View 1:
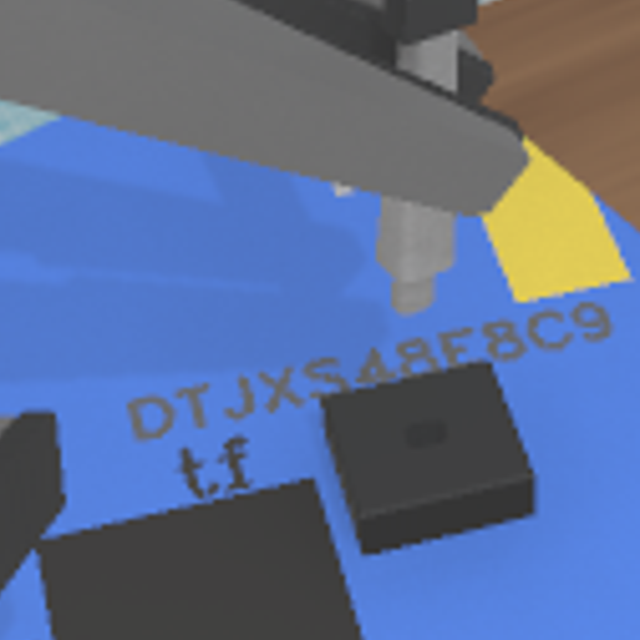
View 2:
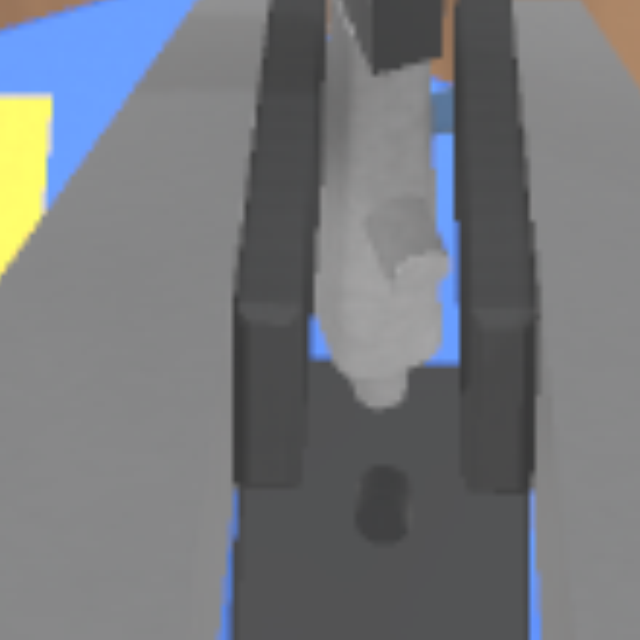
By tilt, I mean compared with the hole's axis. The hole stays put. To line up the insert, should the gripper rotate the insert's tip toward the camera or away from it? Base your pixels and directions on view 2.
Rotate the tip 6° away from the camera.

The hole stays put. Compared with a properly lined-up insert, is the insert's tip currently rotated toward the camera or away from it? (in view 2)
The tip is rotated 6° toward the camera.

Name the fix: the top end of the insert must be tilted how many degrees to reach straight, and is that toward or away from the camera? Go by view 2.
6 degrees toward the camera

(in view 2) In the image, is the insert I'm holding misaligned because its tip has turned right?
Yes

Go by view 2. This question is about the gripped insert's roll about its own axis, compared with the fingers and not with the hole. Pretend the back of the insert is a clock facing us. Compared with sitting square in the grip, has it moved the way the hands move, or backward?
It has moved backward, 20°.

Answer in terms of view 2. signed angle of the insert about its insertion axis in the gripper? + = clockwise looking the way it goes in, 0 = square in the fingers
-20°

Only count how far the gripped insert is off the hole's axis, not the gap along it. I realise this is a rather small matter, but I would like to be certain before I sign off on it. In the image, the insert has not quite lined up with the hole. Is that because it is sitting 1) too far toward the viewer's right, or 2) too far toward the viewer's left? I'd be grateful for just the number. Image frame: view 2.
2

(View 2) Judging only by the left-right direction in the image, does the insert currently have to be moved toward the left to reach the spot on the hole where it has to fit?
No

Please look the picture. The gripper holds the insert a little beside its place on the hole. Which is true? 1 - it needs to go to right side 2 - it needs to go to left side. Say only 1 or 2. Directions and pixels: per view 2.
1

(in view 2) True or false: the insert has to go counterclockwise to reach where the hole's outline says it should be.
False.
